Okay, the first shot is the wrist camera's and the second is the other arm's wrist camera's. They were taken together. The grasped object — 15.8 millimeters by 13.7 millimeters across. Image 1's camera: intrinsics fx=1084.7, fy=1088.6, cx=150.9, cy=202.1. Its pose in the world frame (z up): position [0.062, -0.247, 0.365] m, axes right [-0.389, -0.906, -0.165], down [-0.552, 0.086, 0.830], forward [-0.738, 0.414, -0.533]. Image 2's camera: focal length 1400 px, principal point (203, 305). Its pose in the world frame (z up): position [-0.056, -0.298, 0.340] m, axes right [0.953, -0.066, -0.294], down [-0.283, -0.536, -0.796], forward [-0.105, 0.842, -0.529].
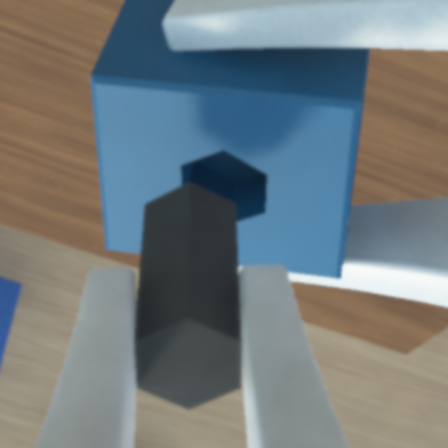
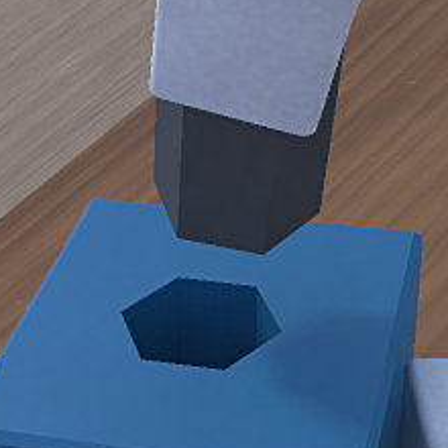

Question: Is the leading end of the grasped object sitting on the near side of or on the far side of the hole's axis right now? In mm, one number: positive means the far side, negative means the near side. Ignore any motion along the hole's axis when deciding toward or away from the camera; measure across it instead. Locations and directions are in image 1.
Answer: -2
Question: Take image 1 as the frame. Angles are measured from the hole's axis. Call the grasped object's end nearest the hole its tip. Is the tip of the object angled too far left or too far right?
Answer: Too far left
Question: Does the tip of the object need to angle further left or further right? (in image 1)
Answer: Further right
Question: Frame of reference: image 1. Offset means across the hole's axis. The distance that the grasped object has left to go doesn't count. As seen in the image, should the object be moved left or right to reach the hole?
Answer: Right
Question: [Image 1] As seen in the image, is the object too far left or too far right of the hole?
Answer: Too far left
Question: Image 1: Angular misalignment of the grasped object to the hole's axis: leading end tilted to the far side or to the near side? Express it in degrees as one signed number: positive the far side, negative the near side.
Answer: 9
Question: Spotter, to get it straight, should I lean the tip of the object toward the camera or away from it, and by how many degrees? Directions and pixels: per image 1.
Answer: Toward the camera, 9°
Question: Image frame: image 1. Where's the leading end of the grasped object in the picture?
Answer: (190, 225)
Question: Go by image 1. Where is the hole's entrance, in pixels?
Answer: (223, 189)
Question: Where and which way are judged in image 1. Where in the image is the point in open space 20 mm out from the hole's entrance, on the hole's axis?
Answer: (200, 275)
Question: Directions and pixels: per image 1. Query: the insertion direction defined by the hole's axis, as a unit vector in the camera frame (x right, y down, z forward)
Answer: [0.22, -0.65, 0.73]
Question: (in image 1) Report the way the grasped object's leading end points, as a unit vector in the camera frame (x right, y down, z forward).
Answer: [0.04, -0.56, 0.82]
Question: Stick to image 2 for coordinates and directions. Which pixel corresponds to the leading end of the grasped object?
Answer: (236, 196)
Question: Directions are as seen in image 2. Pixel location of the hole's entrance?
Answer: (200, 321)
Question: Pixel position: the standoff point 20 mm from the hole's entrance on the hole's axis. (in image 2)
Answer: (194, 139)
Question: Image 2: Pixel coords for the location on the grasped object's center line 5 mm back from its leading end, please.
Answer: (239, 155)
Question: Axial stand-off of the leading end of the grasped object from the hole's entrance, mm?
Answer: 13 mm
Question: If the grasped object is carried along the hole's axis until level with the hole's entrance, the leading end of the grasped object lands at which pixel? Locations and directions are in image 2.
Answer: (237, 308)
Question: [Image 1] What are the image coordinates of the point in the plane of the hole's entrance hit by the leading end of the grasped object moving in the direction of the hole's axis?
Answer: (205, 172)
